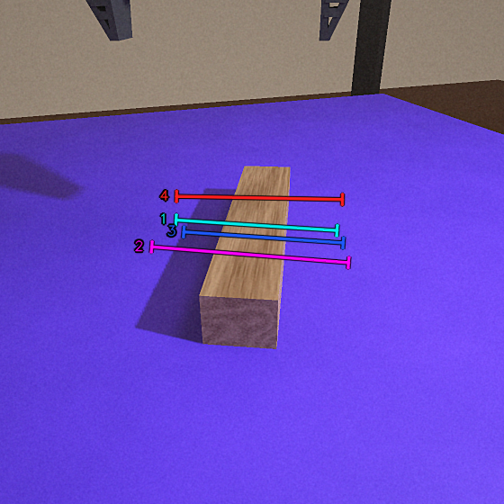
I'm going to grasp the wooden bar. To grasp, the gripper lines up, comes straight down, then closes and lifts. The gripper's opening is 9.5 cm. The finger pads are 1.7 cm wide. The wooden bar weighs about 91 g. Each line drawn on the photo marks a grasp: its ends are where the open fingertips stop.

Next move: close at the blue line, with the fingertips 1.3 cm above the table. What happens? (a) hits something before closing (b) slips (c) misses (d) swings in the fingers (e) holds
e
